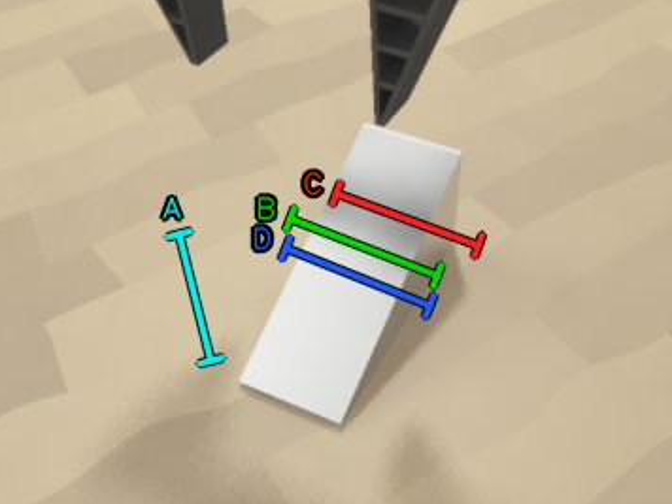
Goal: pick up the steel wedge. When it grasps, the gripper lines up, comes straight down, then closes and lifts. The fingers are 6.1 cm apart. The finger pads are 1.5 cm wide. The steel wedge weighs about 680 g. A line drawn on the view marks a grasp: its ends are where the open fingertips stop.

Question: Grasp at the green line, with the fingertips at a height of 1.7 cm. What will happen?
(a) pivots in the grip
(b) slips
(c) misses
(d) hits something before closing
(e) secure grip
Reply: e
